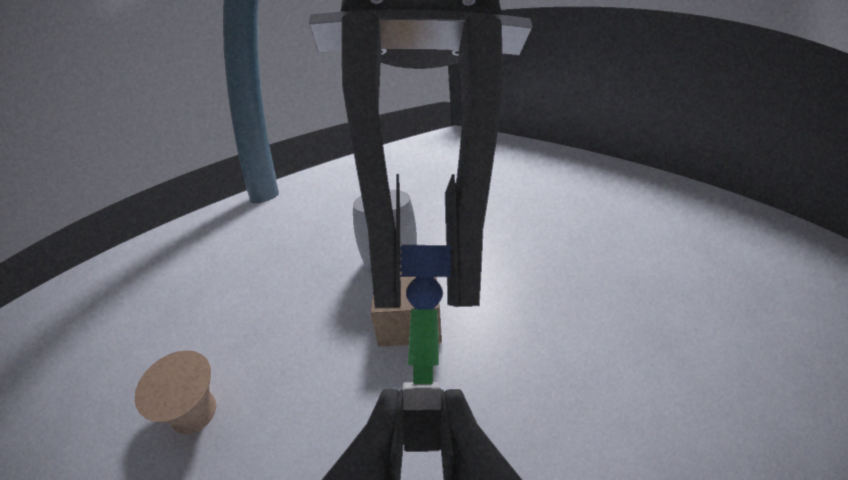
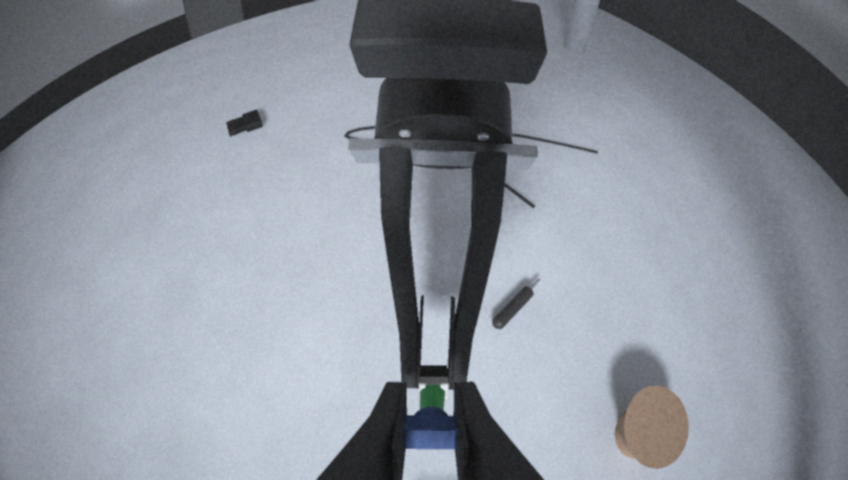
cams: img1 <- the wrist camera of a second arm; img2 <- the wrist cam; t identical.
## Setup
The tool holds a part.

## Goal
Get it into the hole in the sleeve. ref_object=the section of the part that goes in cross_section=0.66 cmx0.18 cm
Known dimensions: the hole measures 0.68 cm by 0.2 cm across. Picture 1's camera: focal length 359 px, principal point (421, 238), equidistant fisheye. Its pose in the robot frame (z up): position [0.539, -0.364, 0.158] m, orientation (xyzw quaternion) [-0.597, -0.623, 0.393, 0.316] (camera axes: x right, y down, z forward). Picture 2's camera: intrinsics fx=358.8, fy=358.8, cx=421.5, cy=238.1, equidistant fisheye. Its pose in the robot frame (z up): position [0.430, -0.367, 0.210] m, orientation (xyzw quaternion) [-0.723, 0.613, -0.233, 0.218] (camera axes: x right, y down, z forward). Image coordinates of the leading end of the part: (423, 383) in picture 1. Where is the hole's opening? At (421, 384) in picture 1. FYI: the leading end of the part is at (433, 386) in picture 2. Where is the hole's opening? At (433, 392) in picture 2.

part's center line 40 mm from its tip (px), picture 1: (425, 261)
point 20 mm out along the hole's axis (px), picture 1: (421, 326)
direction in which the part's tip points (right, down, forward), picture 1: [-0.02, 0.99, -0.10]
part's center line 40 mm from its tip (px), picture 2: (430, 432)
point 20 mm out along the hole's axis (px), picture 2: (433, 414)
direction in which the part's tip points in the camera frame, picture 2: [0.05, 0.03, 1.00]
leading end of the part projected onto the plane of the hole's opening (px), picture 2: (433, 385)
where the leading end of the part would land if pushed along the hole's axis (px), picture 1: (423, 387)
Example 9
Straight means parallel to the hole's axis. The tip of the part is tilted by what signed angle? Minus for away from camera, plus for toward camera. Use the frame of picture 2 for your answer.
-2.3°
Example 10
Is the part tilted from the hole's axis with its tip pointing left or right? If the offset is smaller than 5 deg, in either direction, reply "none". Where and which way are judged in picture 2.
none
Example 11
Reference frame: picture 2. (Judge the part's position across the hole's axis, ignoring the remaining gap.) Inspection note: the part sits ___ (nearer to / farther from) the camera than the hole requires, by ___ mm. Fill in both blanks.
Nearer to, 3.1 mm
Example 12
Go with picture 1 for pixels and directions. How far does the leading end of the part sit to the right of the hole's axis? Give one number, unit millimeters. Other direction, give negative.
0.4
